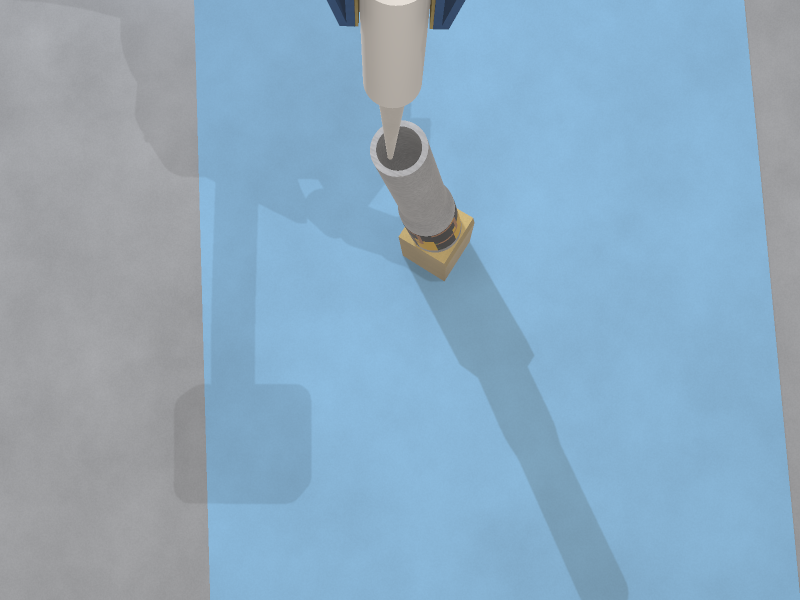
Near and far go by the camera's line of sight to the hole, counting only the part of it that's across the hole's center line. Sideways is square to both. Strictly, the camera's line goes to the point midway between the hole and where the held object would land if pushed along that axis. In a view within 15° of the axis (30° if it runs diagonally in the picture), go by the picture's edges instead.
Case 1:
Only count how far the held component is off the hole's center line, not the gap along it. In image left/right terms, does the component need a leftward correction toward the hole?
No
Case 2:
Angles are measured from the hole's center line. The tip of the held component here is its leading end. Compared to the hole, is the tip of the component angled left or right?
Left.
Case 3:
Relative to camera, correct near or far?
Far
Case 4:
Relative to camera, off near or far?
Near
